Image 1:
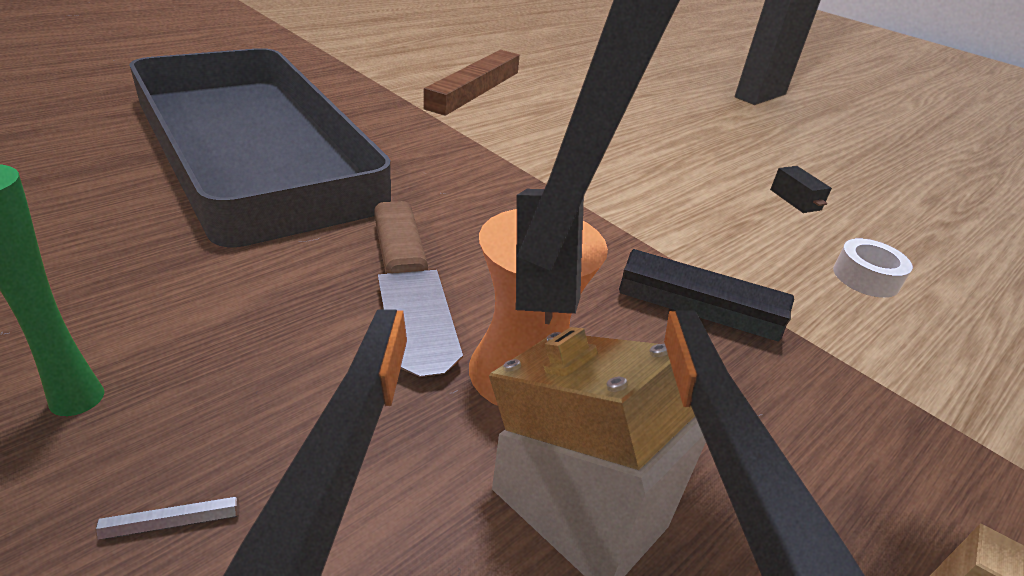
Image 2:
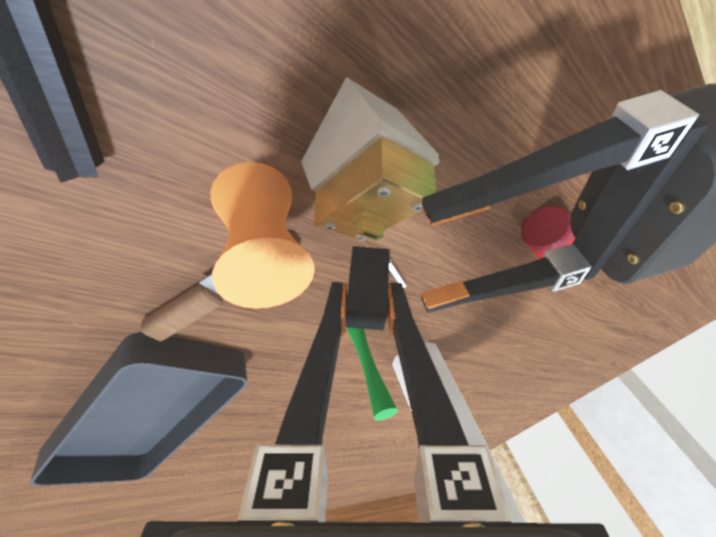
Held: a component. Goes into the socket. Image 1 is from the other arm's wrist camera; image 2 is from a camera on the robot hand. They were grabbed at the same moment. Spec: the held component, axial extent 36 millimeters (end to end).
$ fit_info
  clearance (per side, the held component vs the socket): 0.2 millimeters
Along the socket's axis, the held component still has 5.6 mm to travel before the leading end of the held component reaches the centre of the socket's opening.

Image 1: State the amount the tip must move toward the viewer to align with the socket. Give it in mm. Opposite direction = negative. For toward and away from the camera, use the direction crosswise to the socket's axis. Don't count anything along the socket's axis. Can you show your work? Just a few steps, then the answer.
Image 1: tip at [548, 320], socket at [564, 336]
Image 2: tip at [370, 249], socket at [370, 235]
Let g be the gap along the axis, d the offset away from image 1's camera, and s the offset to the right in image 1
s ≈ -3.2 mm
In image 1 it looks 5.4 mm out along the axis: 0.93 g + 0.36 d = 5.4
In image 2 it looks 0.1 mm across the axis (right is positive): -0.99 d - 0.15 s = 0.1
Solving: g = 5.7 mm, d = 0.4 mm
Answer: 0.4

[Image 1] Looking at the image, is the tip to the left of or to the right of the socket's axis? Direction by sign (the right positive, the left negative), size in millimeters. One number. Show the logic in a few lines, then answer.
Tip at [548, 320], socket at [564, 336]
Gap along the axis ≈ 5.6 mm
Pushed straight in, it lands at [553, 338]
Its miss has a component of 11.2 px to the left
Scale that way ≈ 3.51 px/mm
Offset = 11.2 / 3.51 = 3.2 mm
Answer: -3.2

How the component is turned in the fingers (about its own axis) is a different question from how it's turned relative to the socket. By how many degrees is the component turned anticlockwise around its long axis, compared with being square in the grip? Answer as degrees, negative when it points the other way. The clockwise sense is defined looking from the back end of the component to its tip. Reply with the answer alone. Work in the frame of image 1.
-2

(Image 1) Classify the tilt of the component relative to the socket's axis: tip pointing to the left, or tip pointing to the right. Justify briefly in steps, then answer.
Tip at [548, 320]
10 mm back along its center line: [549, 286]
If it were straight, that would be at [539, 287]
The difference has a component of 9.8 px to the right
At about 3.59 px/mm, that's 9.8 / 3.59 = 2.7 mm
Its back end leans asin(2.7 / 10) = 16° that way, so its tip points to the left
Answer: Left

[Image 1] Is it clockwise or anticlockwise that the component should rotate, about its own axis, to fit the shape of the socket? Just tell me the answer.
Clockwise

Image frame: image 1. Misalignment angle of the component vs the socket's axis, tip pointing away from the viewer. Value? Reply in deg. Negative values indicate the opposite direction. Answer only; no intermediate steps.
-1
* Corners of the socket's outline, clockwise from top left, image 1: [553, 341], [571, 330], [575, 330], [558, 342]
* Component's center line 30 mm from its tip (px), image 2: [366, 307]
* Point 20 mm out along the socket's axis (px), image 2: [370, 277]
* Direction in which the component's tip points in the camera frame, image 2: [0.08, -0.82, 0.56]
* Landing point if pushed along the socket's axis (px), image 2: [370, 238]
